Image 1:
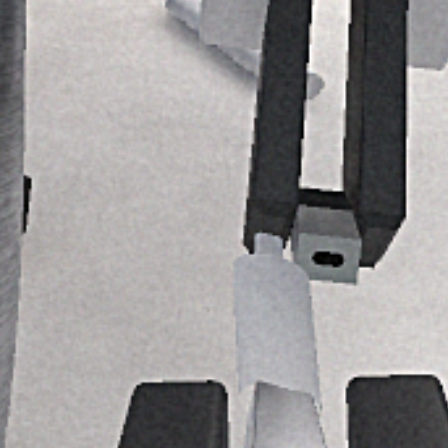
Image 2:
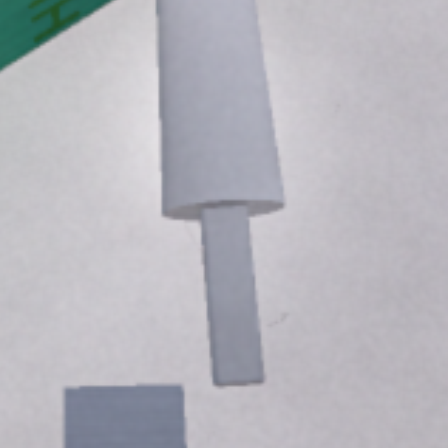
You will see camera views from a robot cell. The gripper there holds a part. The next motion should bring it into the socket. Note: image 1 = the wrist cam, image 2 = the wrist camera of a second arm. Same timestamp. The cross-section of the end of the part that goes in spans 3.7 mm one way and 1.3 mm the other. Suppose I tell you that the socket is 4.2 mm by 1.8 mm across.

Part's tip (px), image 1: (268, 239)
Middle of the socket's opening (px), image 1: (328, 258)
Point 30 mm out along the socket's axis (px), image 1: (349, 352)
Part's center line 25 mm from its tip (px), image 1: (274, 312)
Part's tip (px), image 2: (238, 383)
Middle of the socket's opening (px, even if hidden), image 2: (123, 394)
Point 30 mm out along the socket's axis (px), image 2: (113, 25)
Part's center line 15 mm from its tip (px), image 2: (221, 181)
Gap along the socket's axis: 0.2 mm
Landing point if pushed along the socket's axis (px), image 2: (239, 386)
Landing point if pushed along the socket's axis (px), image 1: (268, 238)

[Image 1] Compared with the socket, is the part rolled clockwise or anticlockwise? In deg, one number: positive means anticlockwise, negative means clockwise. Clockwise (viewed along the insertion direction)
-7

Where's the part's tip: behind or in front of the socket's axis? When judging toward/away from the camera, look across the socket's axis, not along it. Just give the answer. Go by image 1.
In front

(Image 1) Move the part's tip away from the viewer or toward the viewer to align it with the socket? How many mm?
Away, 3.7 mm

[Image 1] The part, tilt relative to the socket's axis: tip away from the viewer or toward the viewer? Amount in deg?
Toward, 1°

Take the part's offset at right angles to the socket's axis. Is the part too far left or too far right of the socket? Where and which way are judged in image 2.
right

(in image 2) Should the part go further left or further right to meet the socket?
left

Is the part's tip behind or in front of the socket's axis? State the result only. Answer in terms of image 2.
In front

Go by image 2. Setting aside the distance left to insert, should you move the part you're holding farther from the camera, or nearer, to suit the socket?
Farther
